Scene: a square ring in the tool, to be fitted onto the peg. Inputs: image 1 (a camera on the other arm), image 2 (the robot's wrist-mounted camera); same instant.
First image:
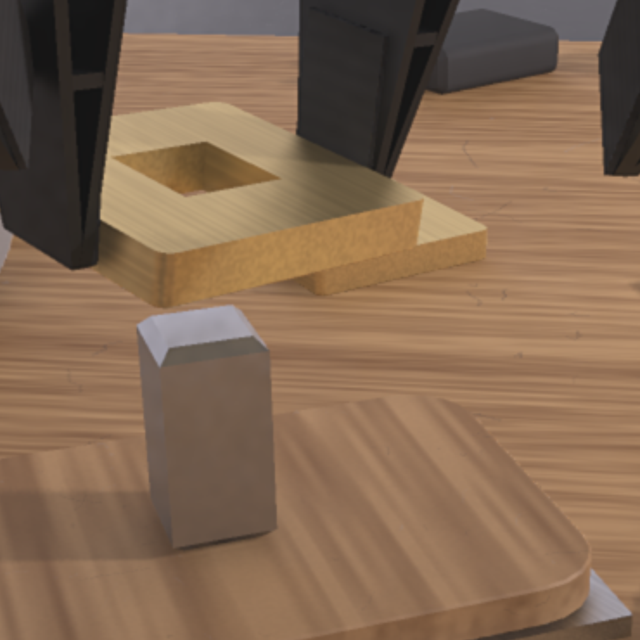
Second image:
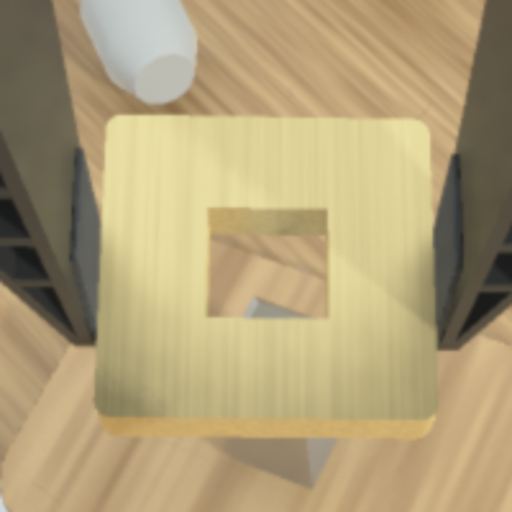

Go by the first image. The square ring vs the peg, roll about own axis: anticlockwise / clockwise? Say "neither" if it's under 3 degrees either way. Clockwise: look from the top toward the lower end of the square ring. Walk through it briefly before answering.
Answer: Across its lower end, its midline runs from [52, 246] to [314, 193]
Matched to the peg, that would run from [25, 219] to [347, 217]
So it's rolled about 25° anticlockwise
=> Anticlockwise
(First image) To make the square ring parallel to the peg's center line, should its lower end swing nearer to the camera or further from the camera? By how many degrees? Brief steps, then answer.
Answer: Lower end at [192, 218]
10 mm back along its center line: [198, 145]
If it were straight, that would be at [187, 144]
The difference has a component of 0.8 px nearer to the camera
At about 2.27 px/mm, that's 0.8 / 2.27 = 0.4 mm
Its top leans asin(0.4 / 10) = 2° that way, so its lower end points further from the camera
=> Nearer, 2 degrees
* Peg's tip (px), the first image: [201, 325]
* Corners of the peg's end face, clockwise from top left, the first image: [150, 316], [231, 304], [252, 335], [169, 347]
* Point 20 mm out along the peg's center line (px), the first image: [192, 183]
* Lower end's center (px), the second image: [267, 287]
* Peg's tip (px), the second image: [277, 346]
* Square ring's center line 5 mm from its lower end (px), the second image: [267, 269]
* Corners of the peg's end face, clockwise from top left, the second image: [258, 302], [328, 328], [296, 391], [225, 364]
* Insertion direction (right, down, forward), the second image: [0.05, 0.38, 0.93]
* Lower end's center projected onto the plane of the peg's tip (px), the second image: [276, 345]
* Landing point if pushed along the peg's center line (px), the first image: [199, 325]
